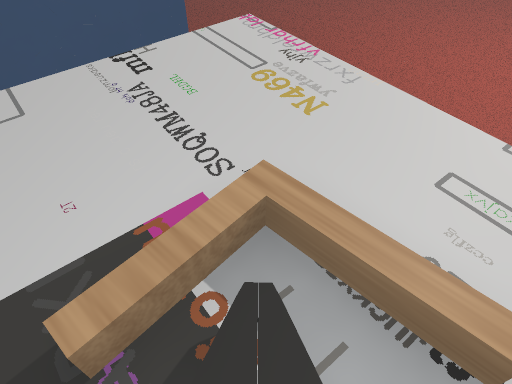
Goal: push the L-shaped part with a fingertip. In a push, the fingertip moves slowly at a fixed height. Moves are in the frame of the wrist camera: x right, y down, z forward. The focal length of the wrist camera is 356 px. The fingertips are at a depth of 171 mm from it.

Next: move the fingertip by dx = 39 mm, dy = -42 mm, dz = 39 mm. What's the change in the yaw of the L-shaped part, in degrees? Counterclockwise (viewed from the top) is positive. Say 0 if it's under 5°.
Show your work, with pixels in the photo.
The push goes from (258, 292) to (323, 202).
In the photo, it goes mostly up.
The center of mass is at (280, 259).
The push's line passes through the center of mass.
Pushing up, through the center of mass, slides it with almost no turn.
Answer: 0

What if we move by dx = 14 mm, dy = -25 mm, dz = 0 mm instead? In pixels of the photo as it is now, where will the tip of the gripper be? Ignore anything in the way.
(286, 240)

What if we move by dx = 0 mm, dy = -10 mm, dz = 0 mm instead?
(258, 271)
